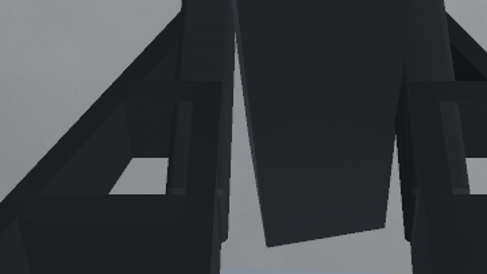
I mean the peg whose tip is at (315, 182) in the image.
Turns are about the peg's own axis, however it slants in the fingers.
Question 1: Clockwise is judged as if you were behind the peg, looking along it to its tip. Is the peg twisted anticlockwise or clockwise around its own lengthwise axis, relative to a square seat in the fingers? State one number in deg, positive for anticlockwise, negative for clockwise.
9.3
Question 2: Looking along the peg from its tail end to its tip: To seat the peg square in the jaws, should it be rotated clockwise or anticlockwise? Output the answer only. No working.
Clockwise
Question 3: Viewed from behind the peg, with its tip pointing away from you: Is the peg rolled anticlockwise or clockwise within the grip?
Anticlockwise
